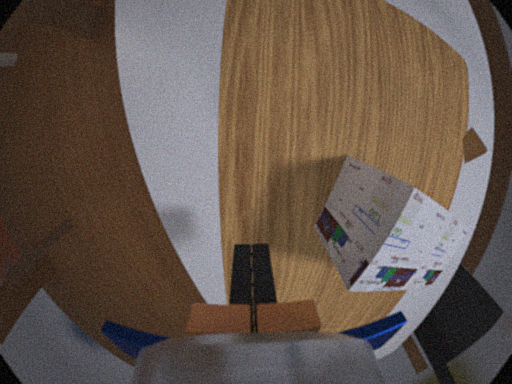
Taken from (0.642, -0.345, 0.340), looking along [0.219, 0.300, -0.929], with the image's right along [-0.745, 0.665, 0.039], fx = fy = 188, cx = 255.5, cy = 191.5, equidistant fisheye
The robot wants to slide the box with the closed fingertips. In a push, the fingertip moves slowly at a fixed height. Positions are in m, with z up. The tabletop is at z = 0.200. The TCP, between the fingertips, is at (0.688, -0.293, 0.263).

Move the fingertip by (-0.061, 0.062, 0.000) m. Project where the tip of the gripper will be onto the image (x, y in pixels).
(381, 251)

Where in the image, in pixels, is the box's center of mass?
(400, 229)

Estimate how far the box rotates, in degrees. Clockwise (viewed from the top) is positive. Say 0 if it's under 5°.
0
